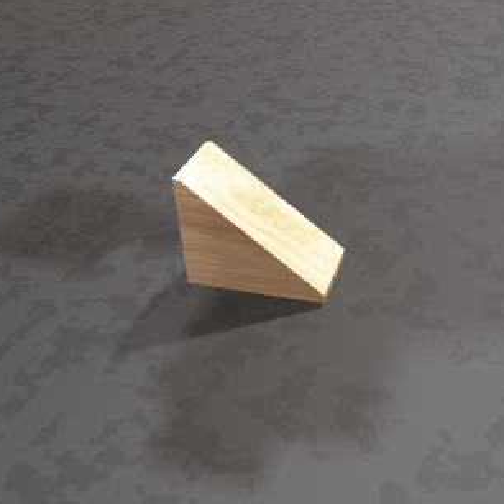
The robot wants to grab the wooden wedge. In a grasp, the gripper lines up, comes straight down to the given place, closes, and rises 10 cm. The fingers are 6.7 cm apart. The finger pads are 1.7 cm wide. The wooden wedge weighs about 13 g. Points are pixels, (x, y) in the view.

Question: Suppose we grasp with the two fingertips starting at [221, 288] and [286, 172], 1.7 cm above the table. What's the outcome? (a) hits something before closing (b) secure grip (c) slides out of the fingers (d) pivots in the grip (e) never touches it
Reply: b
